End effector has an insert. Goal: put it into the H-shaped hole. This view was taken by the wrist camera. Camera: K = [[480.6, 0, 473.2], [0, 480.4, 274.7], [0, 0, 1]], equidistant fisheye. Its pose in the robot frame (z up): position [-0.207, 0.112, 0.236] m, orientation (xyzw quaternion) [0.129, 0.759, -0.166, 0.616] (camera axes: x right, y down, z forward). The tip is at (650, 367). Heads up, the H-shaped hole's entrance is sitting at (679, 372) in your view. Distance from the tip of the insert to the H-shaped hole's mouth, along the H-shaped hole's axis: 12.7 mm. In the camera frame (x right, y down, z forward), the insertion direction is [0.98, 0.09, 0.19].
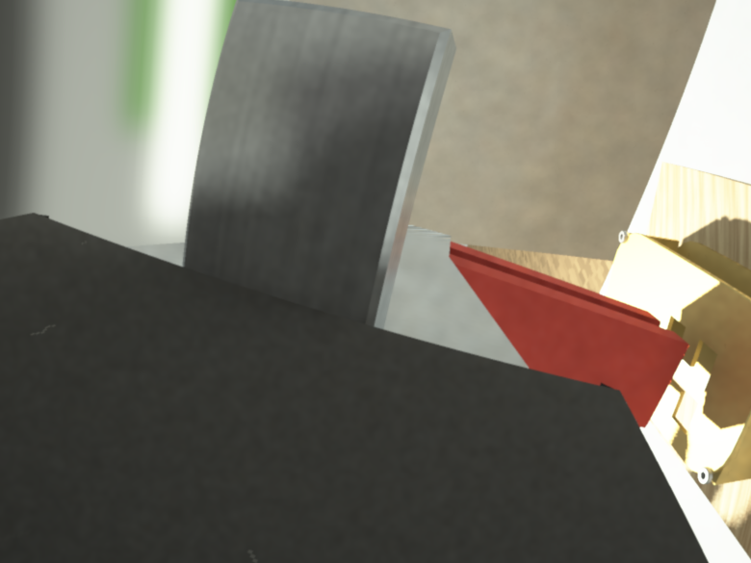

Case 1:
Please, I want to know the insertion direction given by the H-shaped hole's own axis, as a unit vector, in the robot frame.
[0.00, 0.00, -1.00]
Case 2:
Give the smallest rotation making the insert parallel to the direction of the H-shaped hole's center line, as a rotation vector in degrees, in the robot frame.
[-12, 5, 0]
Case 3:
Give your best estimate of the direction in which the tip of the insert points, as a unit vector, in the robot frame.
[0.09, 0.21, -0.97]
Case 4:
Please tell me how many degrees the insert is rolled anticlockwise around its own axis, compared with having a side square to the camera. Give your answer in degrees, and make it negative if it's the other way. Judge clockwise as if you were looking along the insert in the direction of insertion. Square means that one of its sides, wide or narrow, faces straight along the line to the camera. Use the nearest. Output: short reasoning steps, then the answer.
Across its tip, its midline runs from (631, 402) to (668, 330)
Square to the camera, that would run from (637, 407) to (662, 327)
So it's rolled about 17° clockwise
=> -17
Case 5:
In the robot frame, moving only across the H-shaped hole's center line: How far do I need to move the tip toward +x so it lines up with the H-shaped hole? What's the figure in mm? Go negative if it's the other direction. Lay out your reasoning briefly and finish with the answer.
Move toward the bottom of the picture ≈ 1.9 mm, along [0.24, 0.97, 0.00]
Move away from the viewer ≈ -0.8 mm, along [0.97, -0.24, 0.00]
x: 1.9 × 0.24 + -0.8 × 0.97 = -0.3 mm
=> -0.3
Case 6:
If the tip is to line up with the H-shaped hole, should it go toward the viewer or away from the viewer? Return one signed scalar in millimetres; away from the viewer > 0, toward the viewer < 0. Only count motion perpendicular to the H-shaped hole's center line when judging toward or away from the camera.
-0.8
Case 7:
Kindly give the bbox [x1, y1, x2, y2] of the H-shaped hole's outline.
[647, 318, 717, 428]
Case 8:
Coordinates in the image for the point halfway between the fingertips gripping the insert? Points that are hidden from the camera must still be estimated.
(417, 286)
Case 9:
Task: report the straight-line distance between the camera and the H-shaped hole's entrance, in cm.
18.5 cm
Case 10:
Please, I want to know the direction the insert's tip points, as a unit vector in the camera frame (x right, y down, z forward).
[0.93, 0.32, 0.17]
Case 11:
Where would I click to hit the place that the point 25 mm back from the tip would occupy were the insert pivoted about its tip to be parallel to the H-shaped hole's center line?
(588, 366)
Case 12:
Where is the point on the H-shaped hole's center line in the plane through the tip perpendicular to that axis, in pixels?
(651, 372)
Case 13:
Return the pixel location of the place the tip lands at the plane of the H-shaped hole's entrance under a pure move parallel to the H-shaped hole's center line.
(678, 367)
